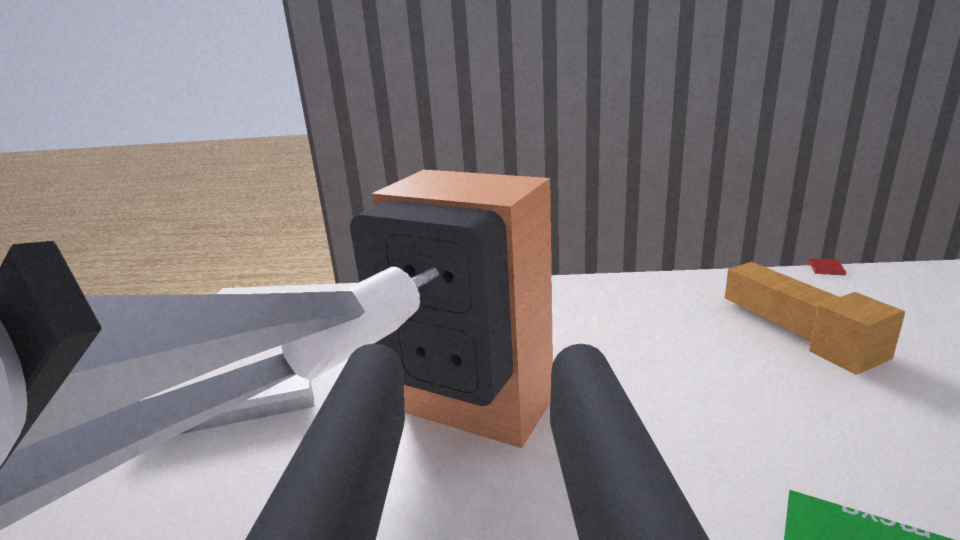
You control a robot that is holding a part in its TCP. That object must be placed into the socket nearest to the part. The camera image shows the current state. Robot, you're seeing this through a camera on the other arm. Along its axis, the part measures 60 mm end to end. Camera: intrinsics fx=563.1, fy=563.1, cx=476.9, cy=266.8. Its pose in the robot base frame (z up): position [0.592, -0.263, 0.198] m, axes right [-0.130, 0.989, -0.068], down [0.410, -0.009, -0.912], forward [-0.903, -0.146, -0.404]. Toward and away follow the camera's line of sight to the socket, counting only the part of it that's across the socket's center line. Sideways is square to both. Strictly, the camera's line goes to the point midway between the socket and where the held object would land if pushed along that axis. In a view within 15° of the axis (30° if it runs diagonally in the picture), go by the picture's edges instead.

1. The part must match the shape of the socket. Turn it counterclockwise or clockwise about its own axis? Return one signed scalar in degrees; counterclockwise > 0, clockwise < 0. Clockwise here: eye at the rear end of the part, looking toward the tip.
-43

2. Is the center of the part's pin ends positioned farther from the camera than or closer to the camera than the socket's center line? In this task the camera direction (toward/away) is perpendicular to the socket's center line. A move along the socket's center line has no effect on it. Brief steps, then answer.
Tip at (424, 282), socket at (428, 274)
Gap along the axis ≈ 6.1 mm
Pushed straight in, it lands at (432, 277)
Its miss has a component of 1.5 px closer to the camera
Scale that way ≈ 1.78 px/mm
Offset = 1.5 / 1.78 = 0.8 mm
So: Closer

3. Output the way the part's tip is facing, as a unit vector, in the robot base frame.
[-0.86, 0.51, 0.00]

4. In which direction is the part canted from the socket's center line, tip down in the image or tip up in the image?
Down

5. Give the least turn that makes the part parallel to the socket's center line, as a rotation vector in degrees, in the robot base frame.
[0, 0, 10]

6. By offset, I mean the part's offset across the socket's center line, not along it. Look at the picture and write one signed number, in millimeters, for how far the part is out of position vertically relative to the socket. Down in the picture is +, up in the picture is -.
+2.1 mm

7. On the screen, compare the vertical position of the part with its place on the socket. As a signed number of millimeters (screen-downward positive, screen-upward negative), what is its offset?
+2.1 mm

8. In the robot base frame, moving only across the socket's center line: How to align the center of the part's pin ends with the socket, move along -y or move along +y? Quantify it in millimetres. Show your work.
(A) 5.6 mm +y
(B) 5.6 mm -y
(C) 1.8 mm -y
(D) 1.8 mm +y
Move down in the image ≈ -2.1 mm, along [0.22, 0.58, -0.79]
Move farther from the camera ≈ 0.8 mm, along [-0.27, -0.74, -0.62]
y: -2.1 × 0.58 + 0.8 × -0.74 = -1.8 mm
So: C

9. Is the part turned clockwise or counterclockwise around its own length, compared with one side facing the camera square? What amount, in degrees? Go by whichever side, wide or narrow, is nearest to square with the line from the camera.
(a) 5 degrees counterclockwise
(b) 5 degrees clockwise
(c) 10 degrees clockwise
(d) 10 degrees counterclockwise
d

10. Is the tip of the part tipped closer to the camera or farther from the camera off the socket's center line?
Closer
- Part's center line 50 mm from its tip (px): (326, 336)
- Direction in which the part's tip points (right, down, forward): [0.62, -0.35, 0.70]
